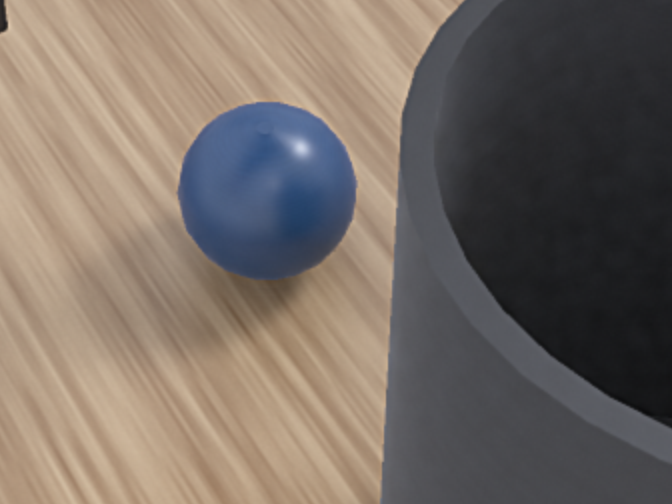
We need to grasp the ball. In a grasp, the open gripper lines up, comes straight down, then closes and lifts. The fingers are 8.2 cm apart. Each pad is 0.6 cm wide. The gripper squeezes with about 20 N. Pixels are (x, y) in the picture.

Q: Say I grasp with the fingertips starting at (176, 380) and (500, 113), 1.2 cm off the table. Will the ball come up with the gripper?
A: No.
